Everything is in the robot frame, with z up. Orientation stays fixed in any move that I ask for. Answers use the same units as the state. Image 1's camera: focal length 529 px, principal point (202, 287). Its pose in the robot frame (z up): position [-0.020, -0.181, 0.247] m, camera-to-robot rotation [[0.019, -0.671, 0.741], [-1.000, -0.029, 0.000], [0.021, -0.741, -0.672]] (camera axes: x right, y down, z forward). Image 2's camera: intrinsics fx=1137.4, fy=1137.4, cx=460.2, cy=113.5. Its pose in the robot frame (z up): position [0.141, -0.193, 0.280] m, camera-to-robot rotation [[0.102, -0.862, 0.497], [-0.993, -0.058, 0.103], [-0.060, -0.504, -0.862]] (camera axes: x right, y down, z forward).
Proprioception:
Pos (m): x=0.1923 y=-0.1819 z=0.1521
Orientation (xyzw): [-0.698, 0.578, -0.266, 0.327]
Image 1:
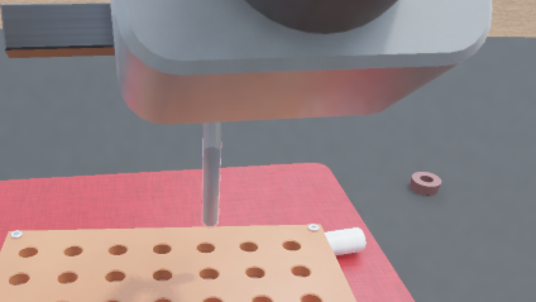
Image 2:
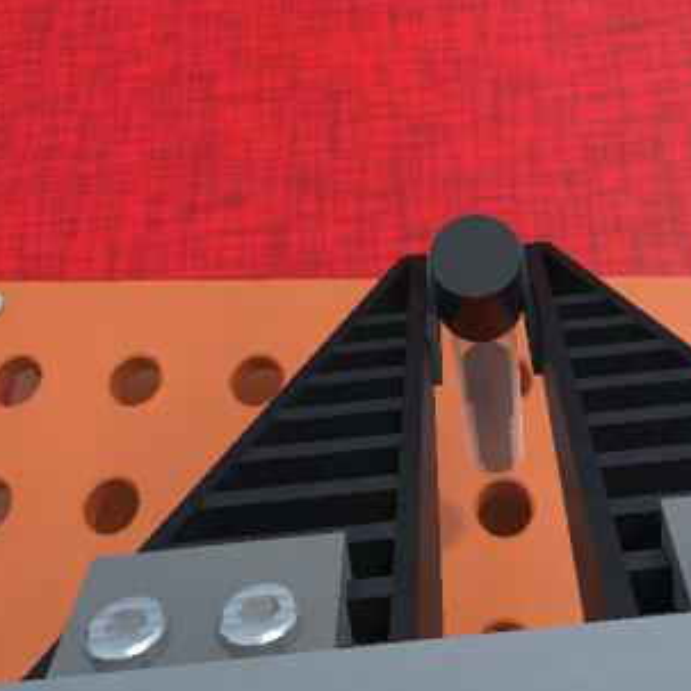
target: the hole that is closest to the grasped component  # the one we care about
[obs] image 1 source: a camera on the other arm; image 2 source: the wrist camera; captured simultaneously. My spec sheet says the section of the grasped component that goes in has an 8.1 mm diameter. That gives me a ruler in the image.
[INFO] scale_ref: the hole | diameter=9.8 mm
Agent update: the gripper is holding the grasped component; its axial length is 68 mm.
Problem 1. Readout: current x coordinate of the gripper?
0.1923 m
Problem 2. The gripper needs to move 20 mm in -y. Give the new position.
x=0.1923 y=-0.2019 z=0.1521
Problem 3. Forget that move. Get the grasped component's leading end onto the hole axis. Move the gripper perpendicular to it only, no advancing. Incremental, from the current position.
x=0.0002 y=-0.0003 z=0.0000
